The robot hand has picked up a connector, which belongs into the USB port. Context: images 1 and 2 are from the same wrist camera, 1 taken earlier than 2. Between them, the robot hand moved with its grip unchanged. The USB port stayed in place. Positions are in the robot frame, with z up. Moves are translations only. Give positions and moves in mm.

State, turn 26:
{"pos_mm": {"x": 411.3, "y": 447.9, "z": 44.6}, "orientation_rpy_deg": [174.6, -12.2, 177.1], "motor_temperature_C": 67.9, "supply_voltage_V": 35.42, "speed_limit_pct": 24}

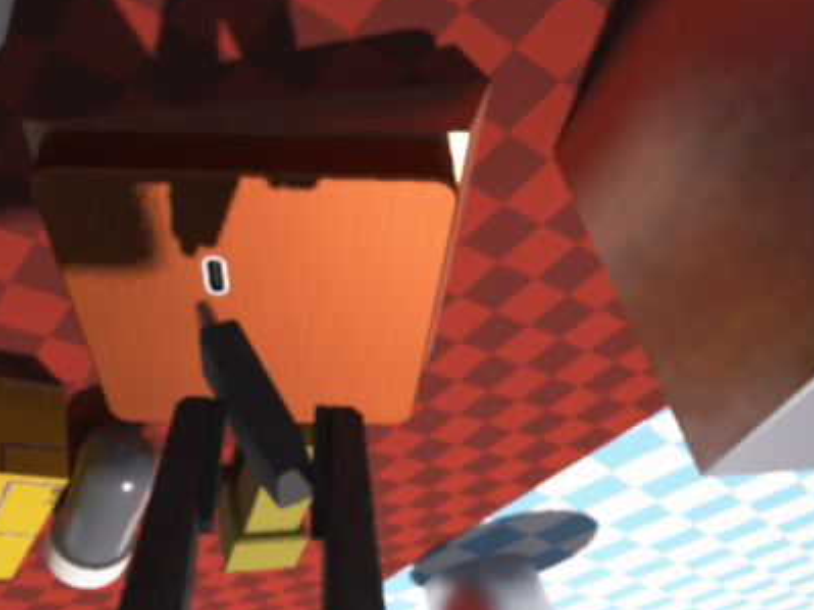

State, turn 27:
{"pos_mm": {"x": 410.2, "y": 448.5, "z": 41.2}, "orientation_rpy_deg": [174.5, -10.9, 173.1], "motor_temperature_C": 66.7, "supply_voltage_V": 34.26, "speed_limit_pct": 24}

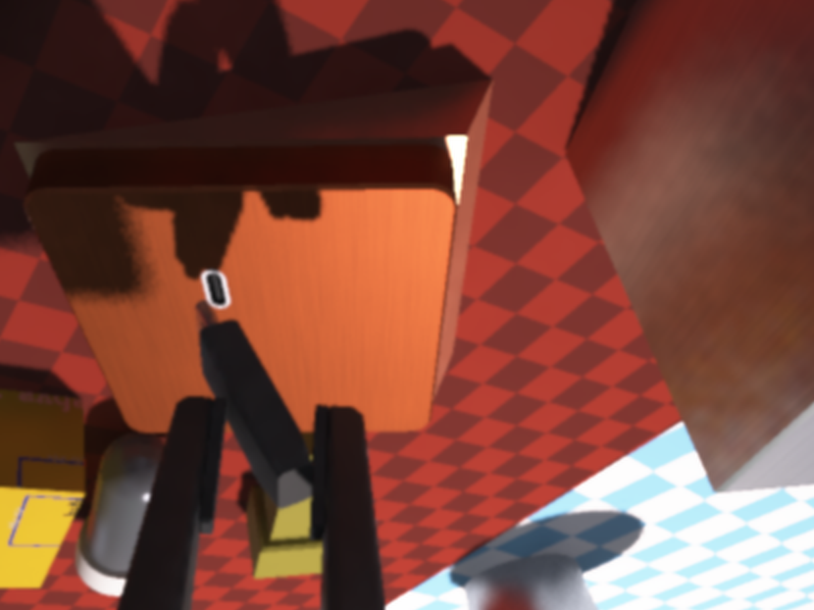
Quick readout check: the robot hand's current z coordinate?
41.2

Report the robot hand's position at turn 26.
{"x": 411.3, "y": 447.9, "z": 44.6}
